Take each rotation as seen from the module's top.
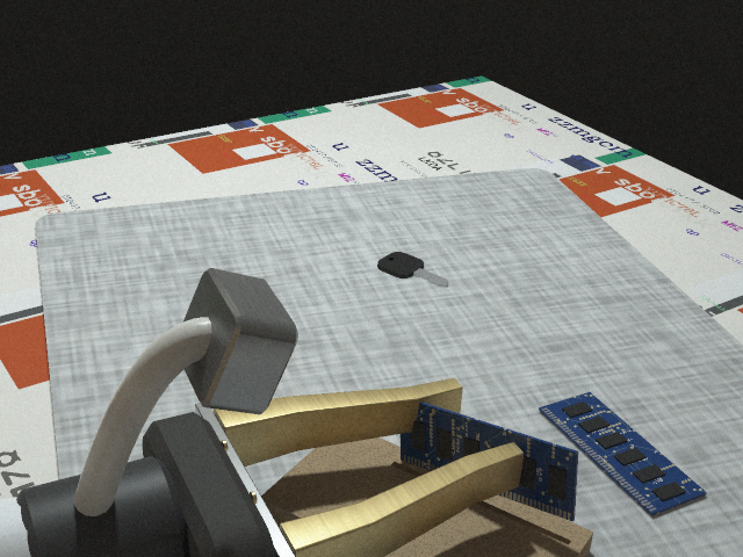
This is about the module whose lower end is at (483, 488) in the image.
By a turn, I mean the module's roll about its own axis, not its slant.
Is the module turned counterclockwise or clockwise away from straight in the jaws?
Counterclockwise
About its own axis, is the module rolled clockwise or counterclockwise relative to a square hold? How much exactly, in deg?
28.2° counterclockwise
